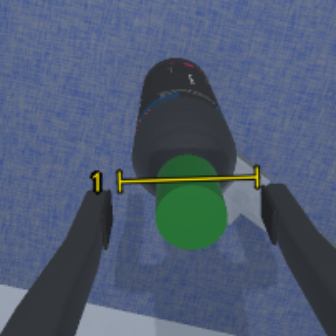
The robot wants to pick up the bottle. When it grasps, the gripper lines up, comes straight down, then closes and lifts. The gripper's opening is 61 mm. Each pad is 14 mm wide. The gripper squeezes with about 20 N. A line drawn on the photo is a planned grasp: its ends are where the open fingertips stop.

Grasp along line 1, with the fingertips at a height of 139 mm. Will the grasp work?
Yes
